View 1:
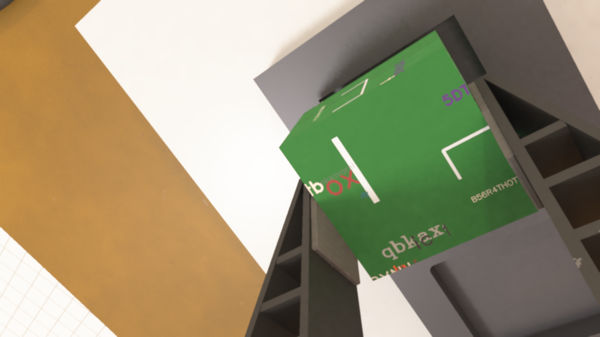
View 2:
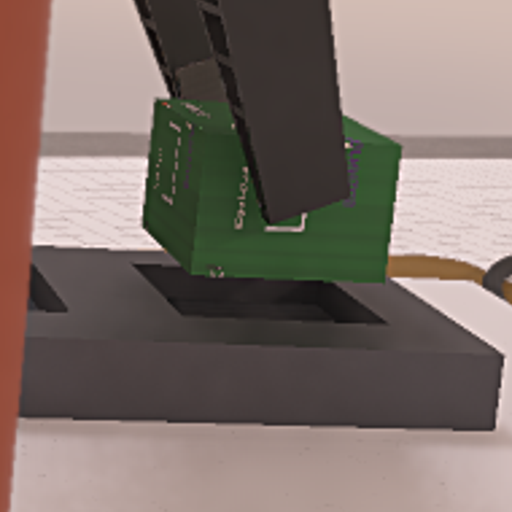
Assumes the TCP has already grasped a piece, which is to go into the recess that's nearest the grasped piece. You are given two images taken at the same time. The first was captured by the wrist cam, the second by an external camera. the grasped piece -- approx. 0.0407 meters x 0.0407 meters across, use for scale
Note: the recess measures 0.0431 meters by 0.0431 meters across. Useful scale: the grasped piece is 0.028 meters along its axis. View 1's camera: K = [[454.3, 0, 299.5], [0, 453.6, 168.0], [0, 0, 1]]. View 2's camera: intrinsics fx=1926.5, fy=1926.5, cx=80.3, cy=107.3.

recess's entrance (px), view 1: (420, 124)
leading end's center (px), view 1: (404, 136)
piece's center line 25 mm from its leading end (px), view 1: (403, 172)
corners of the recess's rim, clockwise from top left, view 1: (318, 100), (453, 14), (530, 149), (393, 213)
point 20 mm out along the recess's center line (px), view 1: (421, 148)
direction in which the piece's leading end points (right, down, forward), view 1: [0.21, -0.39, 0.90]
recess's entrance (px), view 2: (255, 292)
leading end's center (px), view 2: (258, 254)
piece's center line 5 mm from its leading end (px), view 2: (261, 230)
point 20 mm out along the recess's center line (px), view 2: (266, 198)
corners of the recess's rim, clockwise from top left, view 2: (130, 263), (319, 272), (390, 325), (182, 316)
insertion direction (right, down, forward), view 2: [-0.10, 0.98, 0.14]
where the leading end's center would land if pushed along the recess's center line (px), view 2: (254, 287)
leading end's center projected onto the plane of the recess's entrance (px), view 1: (405, 128)

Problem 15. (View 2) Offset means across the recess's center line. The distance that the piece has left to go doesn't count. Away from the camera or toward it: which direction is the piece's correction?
Toward the camera.

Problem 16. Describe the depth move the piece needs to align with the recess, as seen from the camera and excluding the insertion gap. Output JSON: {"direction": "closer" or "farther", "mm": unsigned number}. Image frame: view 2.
{"direction": "closer", "mm": 5}

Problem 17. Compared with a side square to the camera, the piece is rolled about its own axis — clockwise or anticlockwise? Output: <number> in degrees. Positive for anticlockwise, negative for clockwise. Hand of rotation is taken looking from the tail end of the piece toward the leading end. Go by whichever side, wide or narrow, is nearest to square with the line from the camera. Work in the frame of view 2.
19

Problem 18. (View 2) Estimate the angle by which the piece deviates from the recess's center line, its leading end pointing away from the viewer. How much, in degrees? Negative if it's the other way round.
1

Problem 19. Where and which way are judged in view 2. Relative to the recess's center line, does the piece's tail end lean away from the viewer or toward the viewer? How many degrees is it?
toward, 1°

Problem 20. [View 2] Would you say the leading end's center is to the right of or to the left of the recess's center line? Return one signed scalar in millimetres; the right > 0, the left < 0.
0

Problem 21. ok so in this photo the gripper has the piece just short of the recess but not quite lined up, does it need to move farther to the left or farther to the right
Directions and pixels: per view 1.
farther to the right

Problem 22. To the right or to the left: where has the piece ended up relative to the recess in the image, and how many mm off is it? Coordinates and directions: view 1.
To the left, 4 mm
